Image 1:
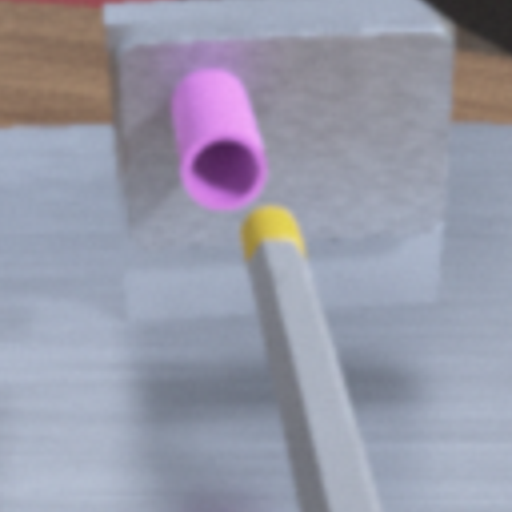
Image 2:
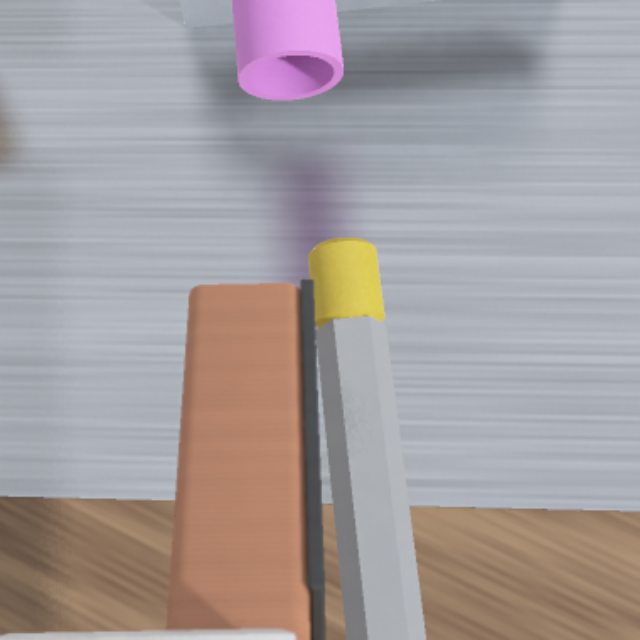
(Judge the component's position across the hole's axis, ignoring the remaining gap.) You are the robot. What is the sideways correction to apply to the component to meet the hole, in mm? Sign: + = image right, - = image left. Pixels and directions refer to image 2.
-5.0 mm
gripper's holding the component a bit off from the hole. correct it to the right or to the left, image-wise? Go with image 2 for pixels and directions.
to the left
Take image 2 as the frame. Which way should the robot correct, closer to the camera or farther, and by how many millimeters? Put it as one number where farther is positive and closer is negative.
+1.9 mm
